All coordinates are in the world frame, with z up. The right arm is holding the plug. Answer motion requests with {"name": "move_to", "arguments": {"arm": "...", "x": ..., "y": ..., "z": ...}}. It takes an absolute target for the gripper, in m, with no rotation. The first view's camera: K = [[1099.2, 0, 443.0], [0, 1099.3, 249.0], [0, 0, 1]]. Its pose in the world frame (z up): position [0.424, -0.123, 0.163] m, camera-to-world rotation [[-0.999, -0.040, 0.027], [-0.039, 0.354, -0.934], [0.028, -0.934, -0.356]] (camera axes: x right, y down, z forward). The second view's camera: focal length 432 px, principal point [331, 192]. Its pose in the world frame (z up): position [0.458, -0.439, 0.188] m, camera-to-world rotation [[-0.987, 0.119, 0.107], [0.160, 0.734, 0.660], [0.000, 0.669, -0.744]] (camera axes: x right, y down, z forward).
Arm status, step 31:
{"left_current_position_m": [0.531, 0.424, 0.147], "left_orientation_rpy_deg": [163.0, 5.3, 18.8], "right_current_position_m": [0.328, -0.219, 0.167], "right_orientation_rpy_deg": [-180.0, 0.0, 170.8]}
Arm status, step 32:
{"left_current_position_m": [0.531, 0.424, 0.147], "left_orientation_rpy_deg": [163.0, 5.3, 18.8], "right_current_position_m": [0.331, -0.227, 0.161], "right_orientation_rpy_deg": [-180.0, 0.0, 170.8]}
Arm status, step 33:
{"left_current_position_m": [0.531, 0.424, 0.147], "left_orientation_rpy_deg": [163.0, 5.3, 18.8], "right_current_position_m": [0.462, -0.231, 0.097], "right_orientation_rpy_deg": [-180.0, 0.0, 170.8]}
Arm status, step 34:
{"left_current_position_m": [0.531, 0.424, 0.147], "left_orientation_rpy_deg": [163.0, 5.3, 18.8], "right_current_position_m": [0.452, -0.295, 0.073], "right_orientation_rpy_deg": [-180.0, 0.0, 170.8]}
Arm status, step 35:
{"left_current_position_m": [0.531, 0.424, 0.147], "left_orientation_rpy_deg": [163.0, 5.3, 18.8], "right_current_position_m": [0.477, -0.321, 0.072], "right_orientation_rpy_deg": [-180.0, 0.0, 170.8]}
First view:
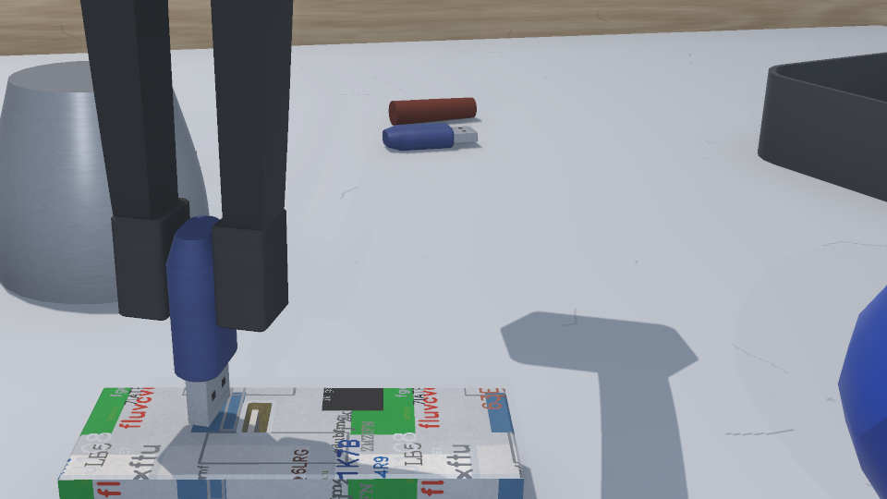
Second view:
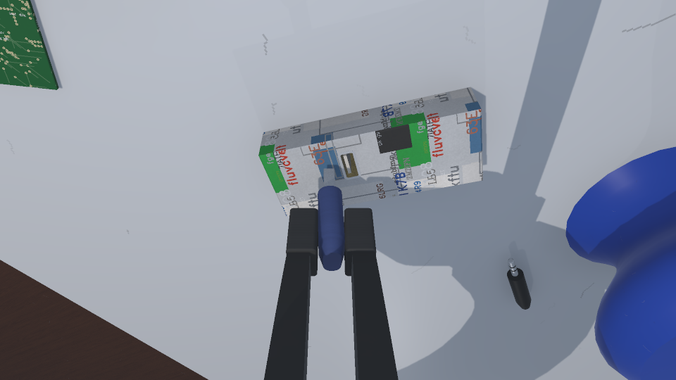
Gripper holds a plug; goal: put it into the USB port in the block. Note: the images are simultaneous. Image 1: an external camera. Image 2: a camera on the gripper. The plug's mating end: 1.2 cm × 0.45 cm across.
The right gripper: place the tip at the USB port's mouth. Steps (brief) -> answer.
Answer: Now at [0.477, -0.321, 0.072]
Move by [-0.009, -0.003, -0.003]
x: 0.477 - 0.009 = 0.468
y: -0.321 - 0.003 = -0.324
z: 0.072 - 0.003 = 0.069
Answer: {"name": "move_to", "arguments": {"arm": "right", "x": 0.468, "y": -0.324, "z": 0.069}}

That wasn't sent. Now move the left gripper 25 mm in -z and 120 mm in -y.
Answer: {"name": "move_to", "arguments": {"arm": "left", "x": 0.531, "y": 0.304, "z": 0.122}}
